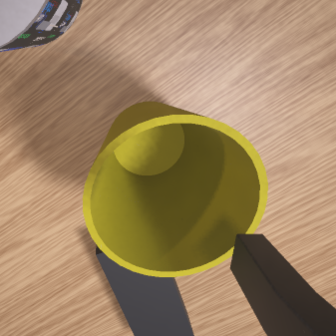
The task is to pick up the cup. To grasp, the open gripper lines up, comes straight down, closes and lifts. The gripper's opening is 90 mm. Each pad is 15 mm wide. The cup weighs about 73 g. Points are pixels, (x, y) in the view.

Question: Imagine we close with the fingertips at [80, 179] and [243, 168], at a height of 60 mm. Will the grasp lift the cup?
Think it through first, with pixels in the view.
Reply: Way in: clear.
The fingers overlap it by 34 mm from their tips.
Width at the pads: 80 mm
Once gripped, the pads press on it about 10° from head-on.
Weight: about 73 g
Center of mass: [157, 163], 2 mm horizontally from the middle of where it's gripped
The pads can hold that.
Answer: Yes.
